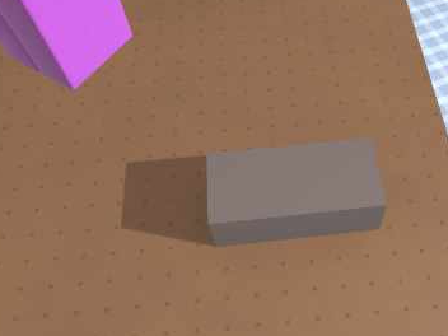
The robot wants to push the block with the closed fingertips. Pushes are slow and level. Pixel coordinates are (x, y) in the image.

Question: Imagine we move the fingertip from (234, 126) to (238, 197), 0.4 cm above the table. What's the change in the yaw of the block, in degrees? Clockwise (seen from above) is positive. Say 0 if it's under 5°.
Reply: -32
